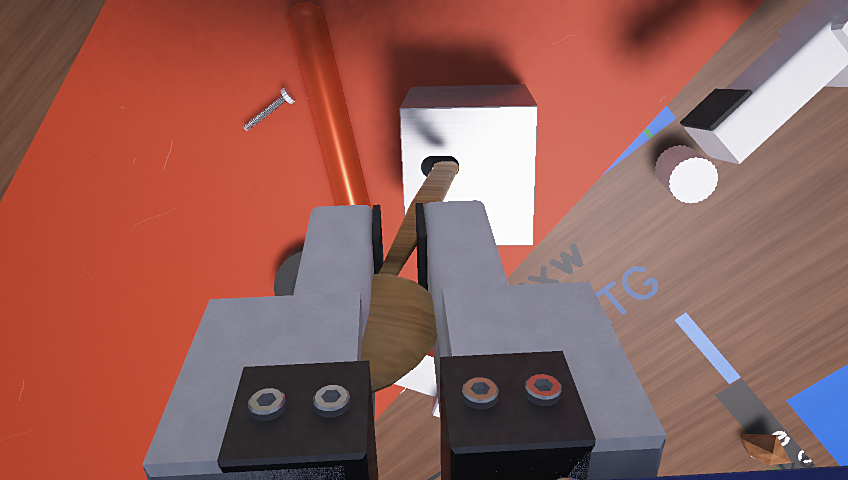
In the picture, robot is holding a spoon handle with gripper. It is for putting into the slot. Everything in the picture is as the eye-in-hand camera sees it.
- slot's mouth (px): (440, 167)
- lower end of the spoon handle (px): (448, 163)
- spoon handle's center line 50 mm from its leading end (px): (422, 211)
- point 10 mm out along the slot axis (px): (439, 174)
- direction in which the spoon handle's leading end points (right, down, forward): [0.17, -0.36, 0.92]
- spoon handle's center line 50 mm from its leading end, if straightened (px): (443, 213)
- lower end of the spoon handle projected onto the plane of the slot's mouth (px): (448, 156)
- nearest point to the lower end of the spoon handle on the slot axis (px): (439, 175)
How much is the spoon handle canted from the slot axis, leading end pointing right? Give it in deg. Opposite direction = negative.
+6
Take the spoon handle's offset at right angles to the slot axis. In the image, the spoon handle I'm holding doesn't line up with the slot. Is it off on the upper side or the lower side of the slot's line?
upper
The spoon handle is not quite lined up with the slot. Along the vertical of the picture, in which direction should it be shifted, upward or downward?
Downward
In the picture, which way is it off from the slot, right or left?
right
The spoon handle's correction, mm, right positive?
-3 mm
